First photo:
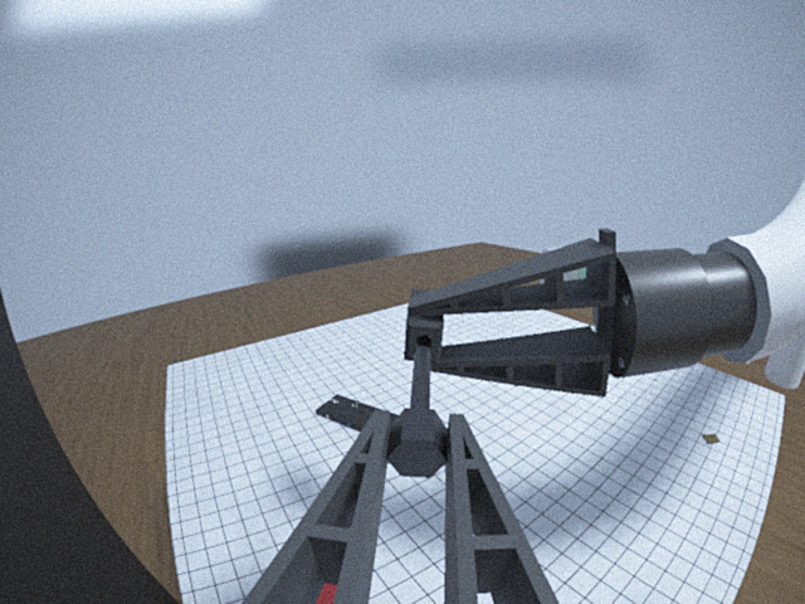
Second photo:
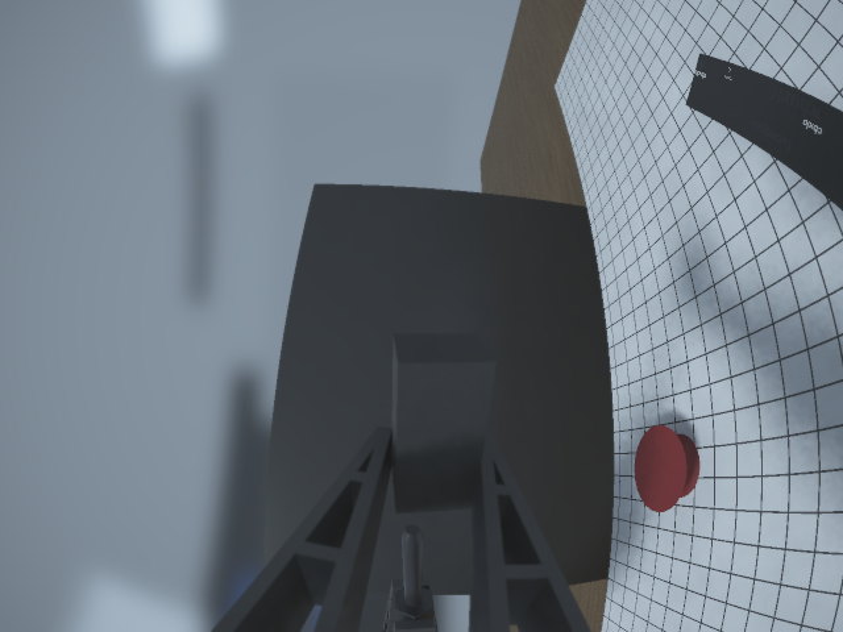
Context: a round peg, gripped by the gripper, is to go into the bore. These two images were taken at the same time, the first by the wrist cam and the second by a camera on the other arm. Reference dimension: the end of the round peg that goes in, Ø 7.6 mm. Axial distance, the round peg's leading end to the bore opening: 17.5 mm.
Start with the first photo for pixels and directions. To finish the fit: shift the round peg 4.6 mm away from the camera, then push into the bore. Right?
Not yet. Swing the round peg's rear end 2° toward the camera, pivoting on its tip. Then make that move, and guide it straight in.
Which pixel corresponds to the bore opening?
[423, 342]
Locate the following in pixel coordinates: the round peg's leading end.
[422, 350]
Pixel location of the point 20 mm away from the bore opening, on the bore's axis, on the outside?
[422, 362]
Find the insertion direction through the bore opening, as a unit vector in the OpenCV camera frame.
[0.08, -0.35, 0.93]
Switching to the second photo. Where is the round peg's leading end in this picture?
[412, 529]
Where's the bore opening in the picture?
[428, 495]
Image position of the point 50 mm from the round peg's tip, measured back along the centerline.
[413, 598]
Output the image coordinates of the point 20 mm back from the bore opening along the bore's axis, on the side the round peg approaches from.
[425, 533]
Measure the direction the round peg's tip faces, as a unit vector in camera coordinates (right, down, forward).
[0.01, -0.96, -0.30]
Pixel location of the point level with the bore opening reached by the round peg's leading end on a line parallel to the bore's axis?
[413, 495]
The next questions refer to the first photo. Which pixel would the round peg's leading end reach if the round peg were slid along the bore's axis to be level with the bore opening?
[423, 334]
